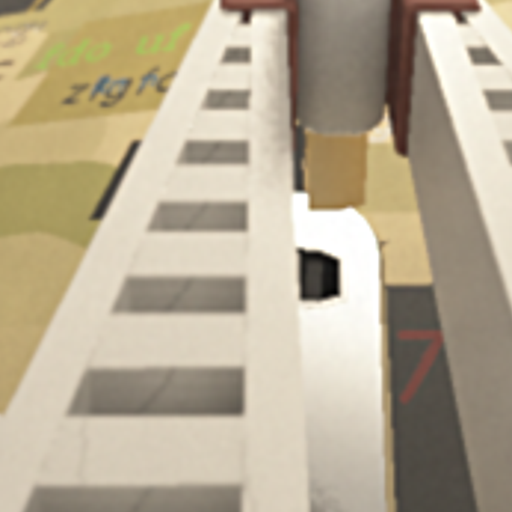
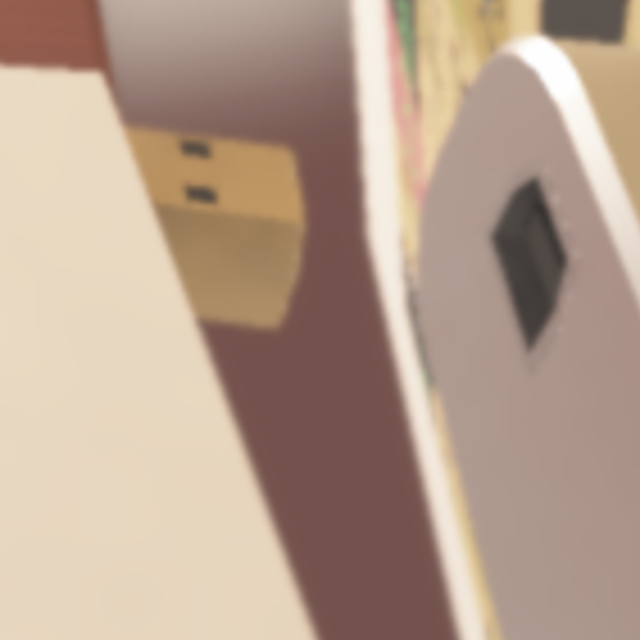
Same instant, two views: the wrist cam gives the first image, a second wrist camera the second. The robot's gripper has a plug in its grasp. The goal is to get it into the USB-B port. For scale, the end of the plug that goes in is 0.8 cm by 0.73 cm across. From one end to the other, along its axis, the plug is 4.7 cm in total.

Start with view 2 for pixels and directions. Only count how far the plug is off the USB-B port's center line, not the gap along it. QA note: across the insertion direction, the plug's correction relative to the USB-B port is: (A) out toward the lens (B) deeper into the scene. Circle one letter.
B
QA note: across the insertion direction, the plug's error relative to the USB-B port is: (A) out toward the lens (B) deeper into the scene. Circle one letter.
A
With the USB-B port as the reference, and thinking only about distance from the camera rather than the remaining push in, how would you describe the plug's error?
Closer to the camera than the target
